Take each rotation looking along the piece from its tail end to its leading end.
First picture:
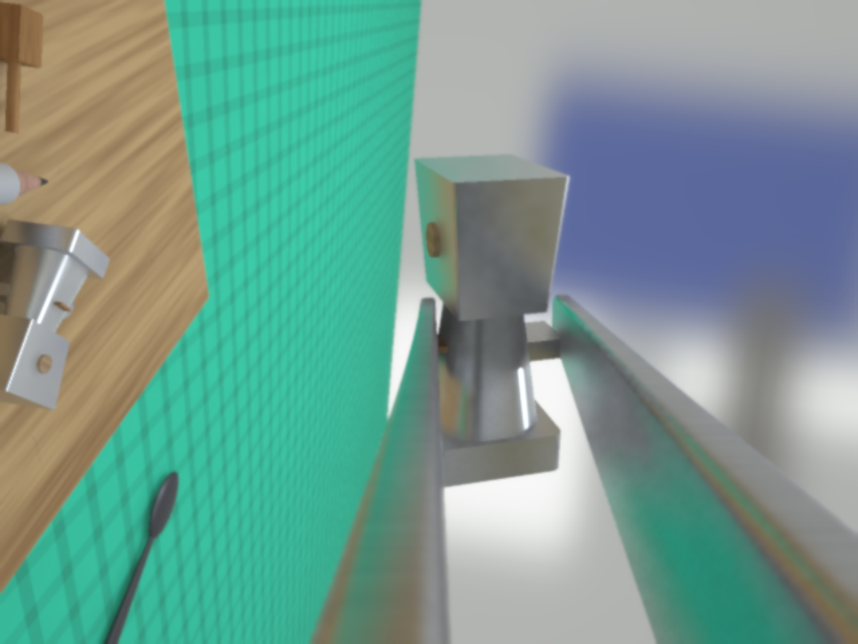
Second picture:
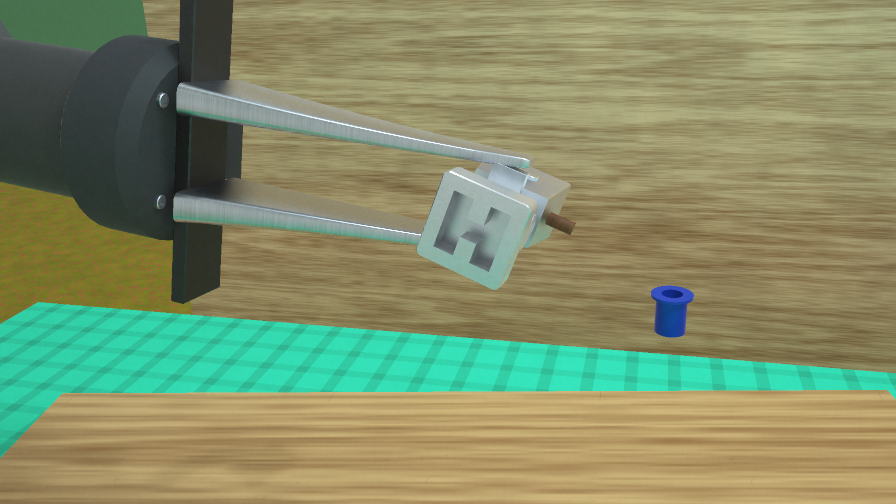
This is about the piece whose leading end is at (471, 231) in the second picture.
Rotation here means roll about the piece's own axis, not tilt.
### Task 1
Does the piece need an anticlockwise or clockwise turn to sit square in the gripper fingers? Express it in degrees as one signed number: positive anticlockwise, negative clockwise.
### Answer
-14

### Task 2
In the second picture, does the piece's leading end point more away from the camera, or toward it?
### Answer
Toward
